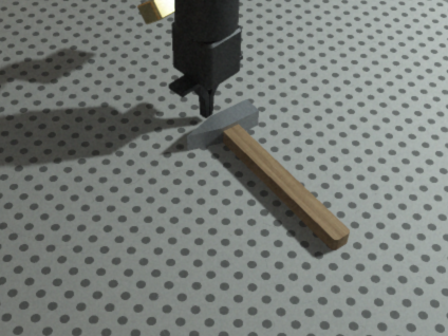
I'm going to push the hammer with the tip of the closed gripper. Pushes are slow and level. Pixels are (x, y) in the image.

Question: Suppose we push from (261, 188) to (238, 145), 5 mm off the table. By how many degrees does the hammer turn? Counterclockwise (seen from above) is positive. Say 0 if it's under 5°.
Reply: 21
